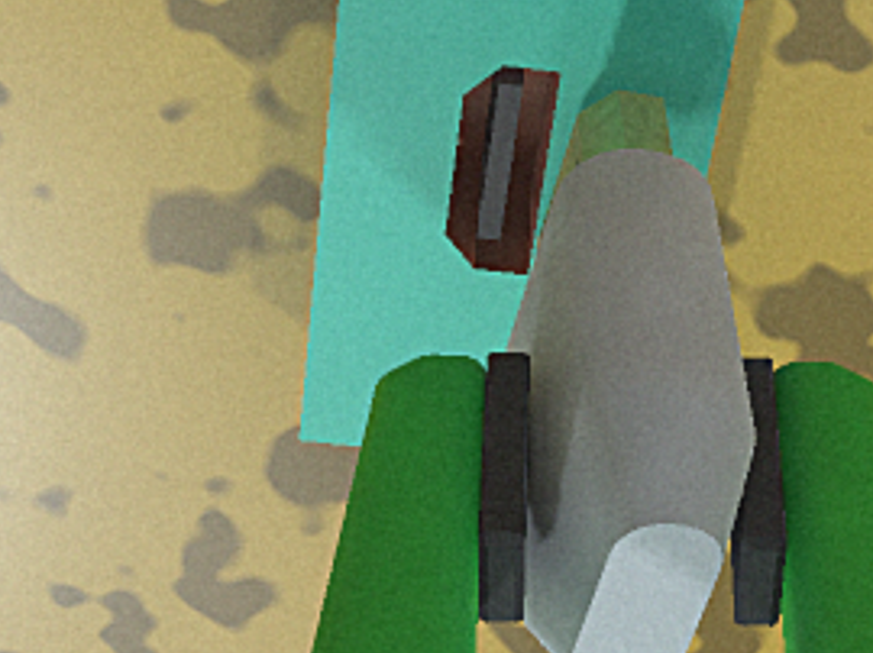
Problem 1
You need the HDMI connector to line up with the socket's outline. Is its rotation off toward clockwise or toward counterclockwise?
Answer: It's off toward clockwise.
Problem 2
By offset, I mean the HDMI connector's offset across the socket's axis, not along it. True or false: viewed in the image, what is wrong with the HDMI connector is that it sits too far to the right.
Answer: True
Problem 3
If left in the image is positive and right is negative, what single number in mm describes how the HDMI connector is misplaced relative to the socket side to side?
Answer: -5.5 mm
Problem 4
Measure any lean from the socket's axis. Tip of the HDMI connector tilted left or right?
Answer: Left
